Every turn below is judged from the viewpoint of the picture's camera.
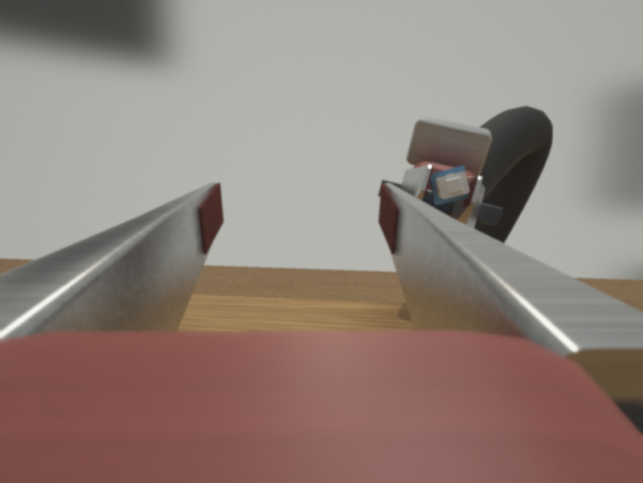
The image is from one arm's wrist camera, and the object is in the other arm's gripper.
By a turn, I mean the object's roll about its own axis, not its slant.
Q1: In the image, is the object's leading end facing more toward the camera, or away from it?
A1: toward
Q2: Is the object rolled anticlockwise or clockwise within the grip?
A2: anticlockwise
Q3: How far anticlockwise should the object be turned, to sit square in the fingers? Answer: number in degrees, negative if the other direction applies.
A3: -27.9
